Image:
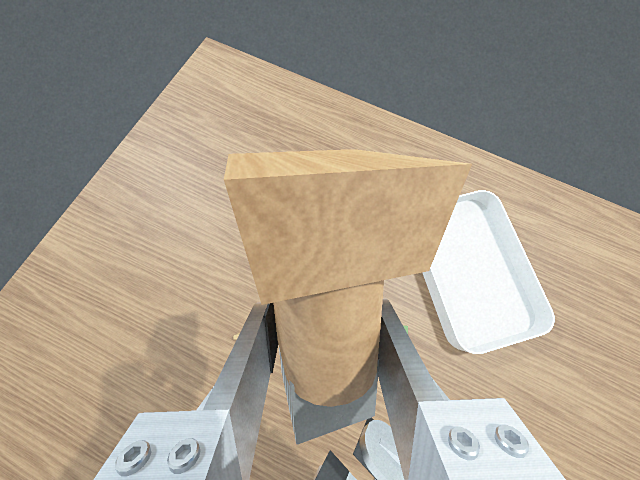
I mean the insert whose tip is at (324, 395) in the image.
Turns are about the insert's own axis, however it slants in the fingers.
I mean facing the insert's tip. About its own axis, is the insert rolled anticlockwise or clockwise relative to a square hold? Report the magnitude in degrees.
16.7° clockwise
